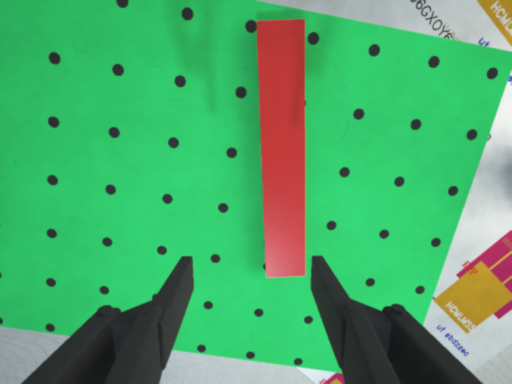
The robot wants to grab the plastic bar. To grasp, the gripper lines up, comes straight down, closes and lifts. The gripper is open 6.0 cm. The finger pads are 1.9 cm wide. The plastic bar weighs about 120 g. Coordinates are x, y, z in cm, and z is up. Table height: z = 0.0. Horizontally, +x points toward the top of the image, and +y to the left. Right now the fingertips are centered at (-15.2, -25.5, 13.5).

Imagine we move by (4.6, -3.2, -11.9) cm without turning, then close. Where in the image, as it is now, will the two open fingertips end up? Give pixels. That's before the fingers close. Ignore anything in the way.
(254, 156) and (322, 157)

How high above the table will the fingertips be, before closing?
1.5 cm

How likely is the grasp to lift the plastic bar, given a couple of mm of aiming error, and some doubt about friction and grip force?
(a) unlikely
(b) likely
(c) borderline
c

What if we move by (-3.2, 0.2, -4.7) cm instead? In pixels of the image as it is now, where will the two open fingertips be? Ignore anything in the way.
(206, 281) and (293, 281)

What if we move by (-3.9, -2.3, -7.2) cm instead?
(243, 271) and (320, 271)

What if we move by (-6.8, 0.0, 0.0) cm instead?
(199, 383) and (305, 382)

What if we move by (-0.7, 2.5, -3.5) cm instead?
(165, 255) and (260, 255)

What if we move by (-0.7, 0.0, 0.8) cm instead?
(190, 294) and (313, 294)

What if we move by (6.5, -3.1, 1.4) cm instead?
(254, 146) and (398, 147)

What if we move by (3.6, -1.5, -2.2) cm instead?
(225, 194) and (333, 194)
